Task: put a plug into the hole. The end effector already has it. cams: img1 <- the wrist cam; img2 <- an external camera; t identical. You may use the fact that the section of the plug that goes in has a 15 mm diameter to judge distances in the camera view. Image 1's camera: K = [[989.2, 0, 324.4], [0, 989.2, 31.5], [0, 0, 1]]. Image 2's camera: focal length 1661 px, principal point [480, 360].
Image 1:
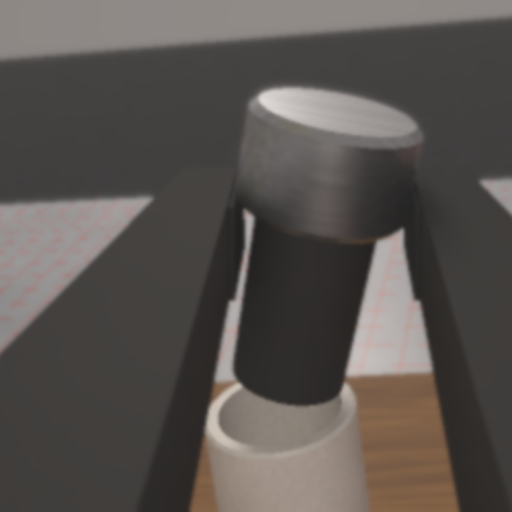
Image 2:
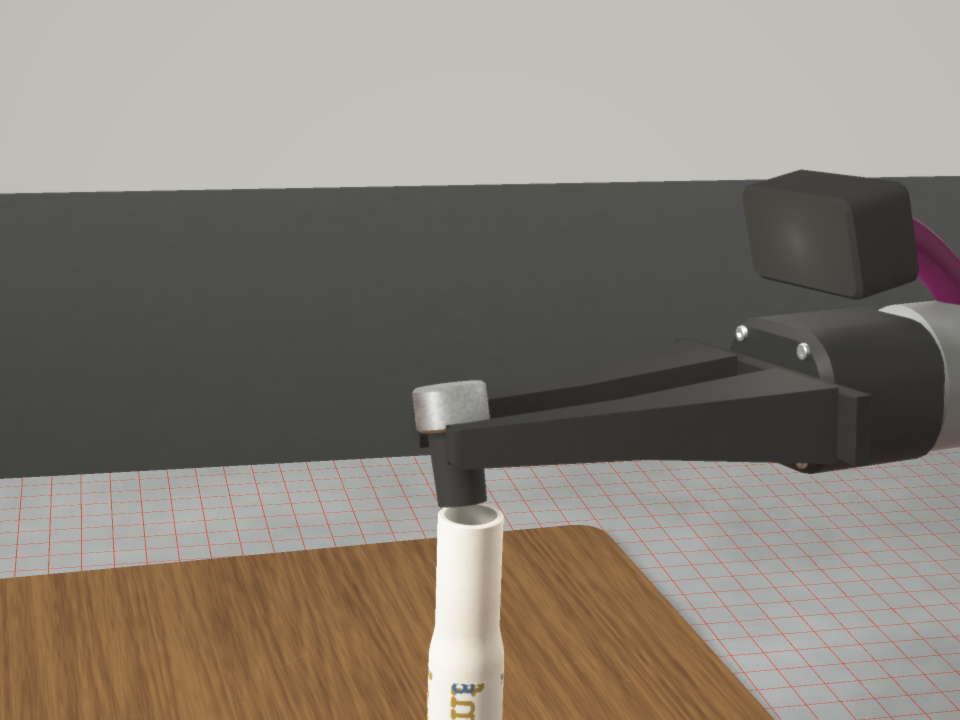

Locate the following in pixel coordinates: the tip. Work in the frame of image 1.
[287, 374]
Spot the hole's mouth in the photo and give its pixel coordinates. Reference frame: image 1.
[279, 408]
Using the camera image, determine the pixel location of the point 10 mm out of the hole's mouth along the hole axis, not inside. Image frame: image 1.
[268, 333]
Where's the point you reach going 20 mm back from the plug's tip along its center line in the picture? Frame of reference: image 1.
[316, 223]
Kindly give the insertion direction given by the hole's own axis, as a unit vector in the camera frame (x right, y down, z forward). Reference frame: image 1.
[0.12, 0.97, 0.20]
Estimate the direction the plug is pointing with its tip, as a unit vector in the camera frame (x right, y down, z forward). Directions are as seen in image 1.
[-0.18, 0.97, 0.17]
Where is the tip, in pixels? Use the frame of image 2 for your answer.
[462, 503]
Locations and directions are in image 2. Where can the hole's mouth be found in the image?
[470, 514]
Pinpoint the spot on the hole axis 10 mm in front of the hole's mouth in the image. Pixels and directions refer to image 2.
[471, 482]
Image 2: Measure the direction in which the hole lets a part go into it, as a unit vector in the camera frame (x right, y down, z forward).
[-0.03, 0.95, 0.31]
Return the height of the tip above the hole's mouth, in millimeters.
3.2 mm
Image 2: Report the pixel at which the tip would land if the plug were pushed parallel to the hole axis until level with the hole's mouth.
[462, 513]
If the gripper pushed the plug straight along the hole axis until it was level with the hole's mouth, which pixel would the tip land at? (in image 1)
[291, 397]
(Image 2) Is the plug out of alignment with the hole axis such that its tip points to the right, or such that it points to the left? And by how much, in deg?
right, 8°
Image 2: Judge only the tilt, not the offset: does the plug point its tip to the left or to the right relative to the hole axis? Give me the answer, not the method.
right
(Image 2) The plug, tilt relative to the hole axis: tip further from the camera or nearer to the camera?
nearer
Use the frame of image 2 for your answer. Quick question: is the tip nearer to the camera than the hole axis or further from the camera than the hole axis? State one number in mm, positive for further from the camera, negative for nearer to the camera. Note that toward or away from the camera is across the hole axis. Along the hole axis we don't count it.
0.4
